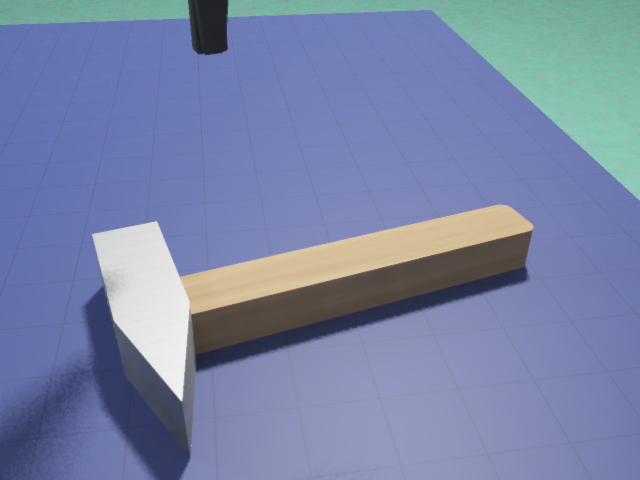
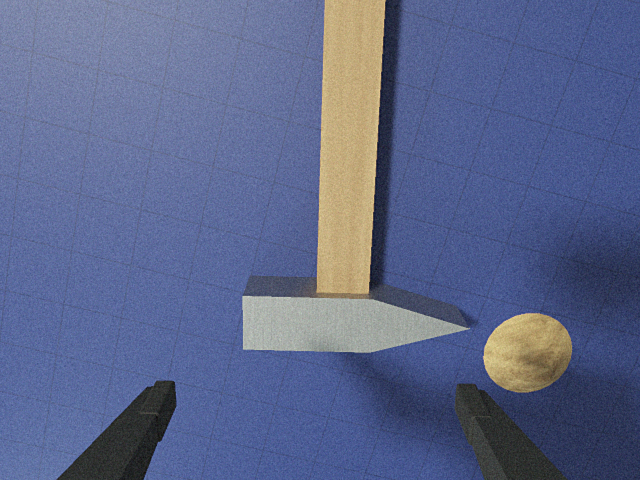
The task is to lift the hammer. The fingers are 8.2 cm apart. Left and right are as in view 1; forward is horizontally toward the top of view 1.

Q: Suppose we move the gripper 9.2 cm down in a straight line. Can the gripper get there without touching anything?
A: Yes
